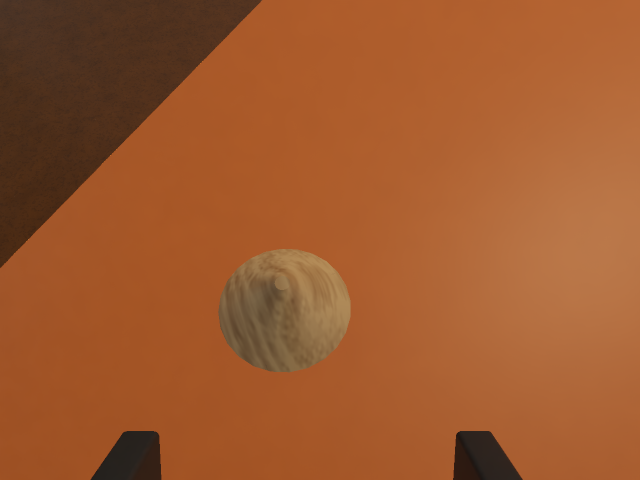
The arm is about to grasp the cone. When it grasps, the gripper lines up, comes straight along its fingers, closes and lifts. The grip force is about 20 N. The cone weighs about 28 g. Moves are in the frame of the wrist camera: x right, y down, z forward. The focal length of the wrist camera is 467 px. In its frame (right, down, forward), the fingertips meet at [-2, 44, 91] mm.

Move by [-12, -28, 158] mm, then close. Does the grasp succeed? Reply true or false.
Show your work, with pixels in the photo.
Open fingertips: [239, 269] and [346, 270]
Their height above the table: 18 mm
Way in: clear.
The fingers overlap it by 20 mm from their tips.
They meet a corner or a slope.
That's too steep for friction to hold.
Answer: false

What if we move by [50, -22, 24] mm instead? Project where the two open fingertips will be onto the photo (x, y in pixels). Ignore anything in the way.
[399, 330] and [627, 331]
